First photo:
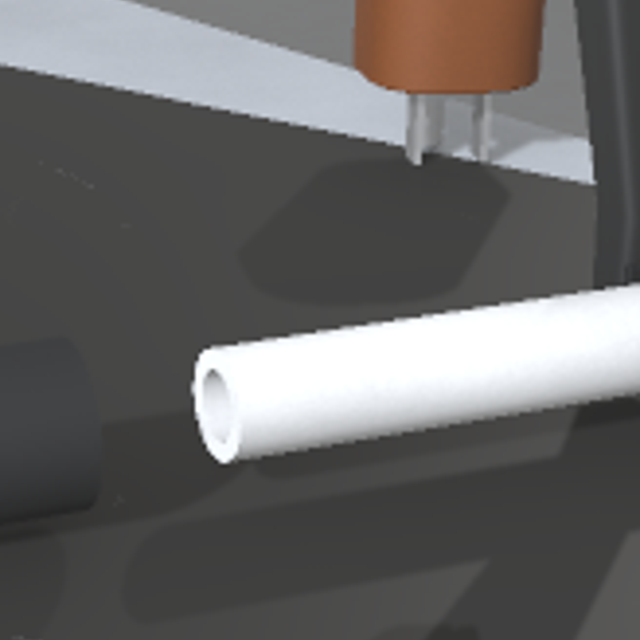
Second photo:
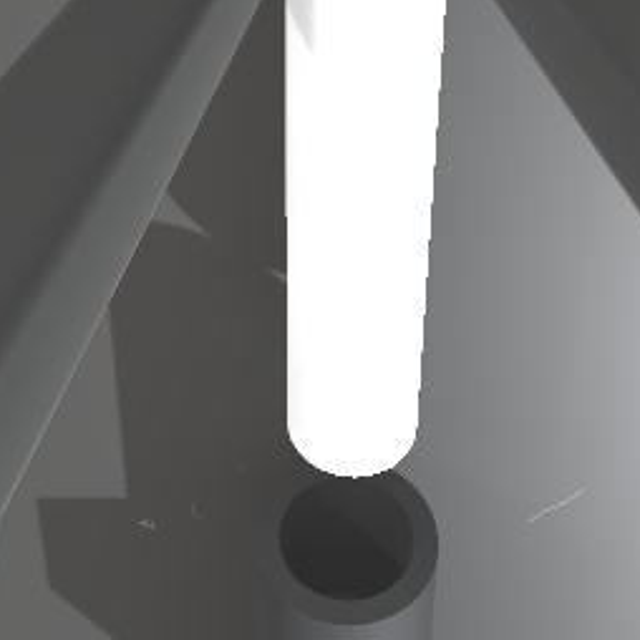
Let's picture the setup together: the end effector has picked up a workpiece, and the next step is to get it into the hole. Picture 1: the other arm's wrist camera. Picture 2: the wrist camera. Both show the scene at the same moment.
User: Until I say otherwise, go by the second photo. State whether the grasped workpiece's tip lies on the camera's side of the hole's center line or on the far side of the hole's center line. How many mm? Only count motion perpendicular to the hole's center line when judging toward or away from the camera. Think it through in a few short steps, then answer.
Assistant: The second photo: tip at [351, 420], hole at [346, 536]
The first photo: tip at [216, 405], hole at [71, 423]
Let g be the gap along the axis, d the offset away from the second photo's camera, and s the offset to the right in the second photo
s ≈ 0.2 mm
In the second photo it looks 11.5 mm out along the axis: 0.57 g + 0.82 d = 11.5
In the first photo it looks 18.2 mm out along the axis: 0.95 g - 0.11 d + 0.3 s = 18.2
Solving: g = 19.2 mm, d = 0.7 mm
Final answer: 0.7 mm to the far side
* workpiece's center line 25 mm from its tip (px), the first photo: [396, 377]
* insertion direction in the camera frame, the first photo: [-0.94, 0.16, -0.30]
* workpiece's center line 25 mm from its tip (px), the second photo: [357, 252]
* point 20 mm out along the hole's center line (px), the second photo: [350, 420]
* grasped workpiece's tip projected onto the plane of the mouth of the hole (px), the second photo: [348, 531]
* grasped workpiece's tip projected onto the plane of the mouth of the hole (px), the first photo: [71, 428]
